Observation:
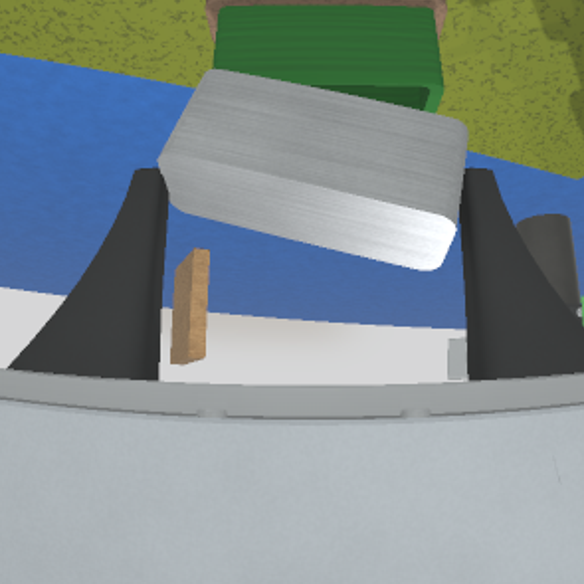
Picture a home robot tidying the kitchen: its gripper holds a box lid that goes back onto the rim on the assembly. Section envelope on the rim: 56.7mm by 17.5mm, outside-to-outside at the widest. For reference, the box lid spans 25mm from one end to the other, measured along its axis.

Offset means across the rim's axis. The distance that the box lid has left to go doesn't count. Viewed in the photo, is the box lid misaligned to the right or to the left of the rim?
Right

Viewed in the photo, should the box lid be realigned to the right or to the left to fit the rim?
Left

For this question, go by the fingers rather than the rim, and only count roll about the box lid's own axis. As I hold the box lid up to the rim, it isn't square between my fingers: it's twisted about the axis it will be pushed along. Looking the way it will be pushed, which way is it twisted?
Clockwise

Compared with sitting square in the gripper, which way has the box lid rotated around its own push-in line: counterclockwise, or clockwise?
It has rotated clockwise, by 1.8 degrees.

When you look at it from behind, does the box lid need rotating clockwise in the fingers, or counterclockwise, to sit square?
counterclockwise

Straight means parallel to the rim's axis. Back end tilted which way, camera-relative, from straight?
Toward the camera.

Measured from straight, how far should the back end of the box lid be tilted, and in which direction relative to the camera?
14.5°, away from the camera

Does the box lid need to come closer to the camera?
No.

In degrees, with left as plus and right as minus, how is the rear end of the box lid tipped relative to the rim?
+14.3°

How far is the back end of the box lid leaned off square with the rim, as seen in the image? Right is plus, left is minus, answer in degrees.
-14.3°

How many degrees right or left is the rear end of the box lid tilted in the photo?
14.3° left.
